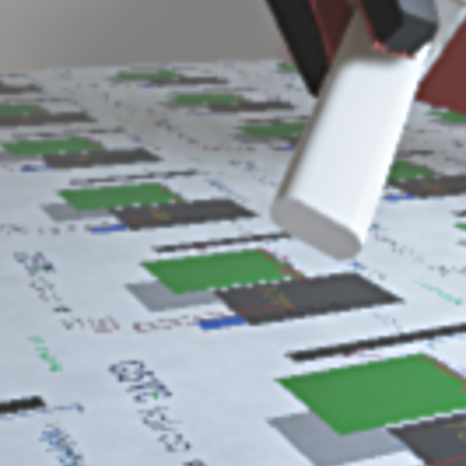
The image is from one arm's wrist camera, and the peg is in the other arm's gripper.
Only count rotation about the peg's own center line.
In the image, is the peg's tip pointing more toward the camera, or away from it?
toward

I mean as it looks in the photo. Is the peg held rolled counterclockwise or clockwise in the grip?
counterclockwise

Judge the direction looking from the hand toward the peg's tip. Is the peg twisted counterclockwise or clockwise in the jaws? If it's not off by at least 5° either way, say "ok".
clockwise

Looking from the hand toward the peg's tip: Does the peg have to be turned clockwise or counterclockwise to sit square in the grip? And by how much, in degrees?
13° counterclockwise

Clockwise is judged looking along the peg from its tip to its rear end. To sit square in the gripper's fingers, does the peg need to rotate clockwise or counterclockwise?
clockwise
